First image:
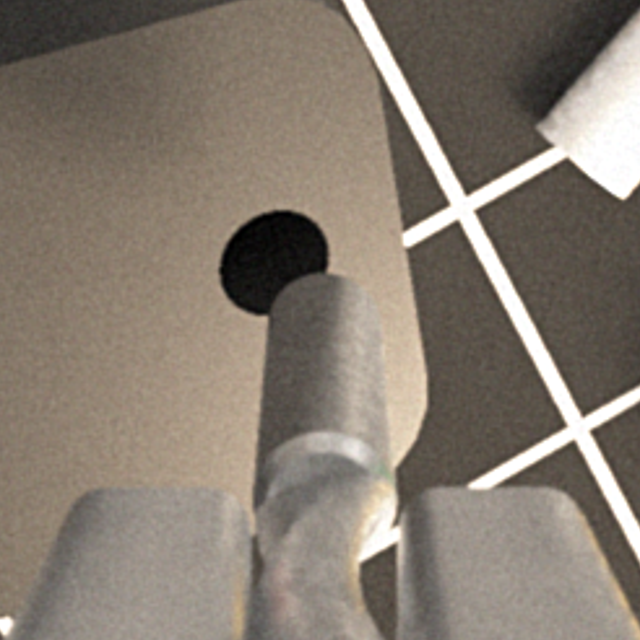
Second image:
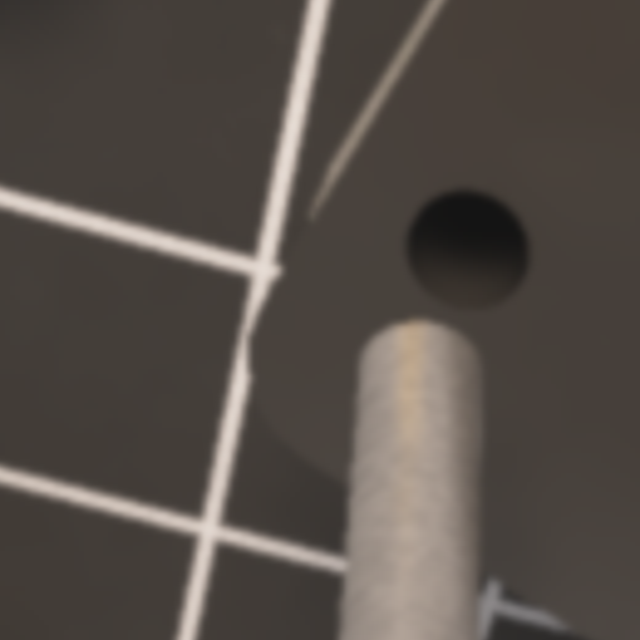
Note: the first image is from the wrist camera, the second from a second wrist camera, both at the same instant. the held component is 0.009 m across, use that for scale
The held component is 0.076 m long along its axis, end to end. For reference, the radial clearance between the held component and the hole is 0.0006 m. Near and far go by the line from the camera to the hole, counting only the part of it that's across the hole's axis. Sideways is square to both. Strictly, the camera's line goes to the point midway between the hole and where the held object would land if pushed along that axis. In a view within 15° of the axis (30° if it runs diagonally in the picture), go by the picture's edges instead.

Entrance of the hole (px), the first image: [274, 263]
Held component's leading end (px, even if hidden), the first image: [324, 324]
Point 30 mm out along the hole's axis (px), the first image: [402, 428]
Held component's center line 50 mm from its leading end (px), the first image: [324, 630]
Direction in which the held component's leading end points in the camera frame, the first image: [0.00, -0.20, 0.98]
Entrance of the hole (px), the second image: [467, 251]
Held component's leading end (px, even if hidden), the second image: [421, 361]
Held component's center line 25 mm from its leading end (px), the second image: [411, 621]
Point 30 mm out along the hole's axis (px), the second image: [390, 400]
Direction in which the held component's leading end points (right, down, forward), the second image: [0.02, -0.76, 0.65]
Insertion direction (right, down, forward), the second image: [0.18, -0.50, 0.85]
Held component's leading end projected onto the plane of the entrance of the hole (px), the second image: [460, 282]
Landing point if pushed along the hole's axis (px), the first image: [259, 240]
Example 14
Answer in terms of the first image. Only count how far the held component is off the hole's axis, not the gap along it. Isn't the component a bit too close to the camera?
Yes
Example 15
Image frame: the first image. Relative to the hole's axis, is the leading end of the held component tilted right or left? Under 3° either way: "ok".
Right
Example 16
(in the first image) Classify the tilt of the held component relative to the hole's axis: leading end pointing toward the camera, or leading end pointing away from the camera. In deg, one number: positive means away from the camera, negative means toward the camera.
17.9
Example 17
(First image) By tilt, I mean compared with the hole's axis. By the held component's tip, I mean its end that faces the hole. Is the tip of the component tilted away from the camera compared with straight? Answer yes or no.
yes
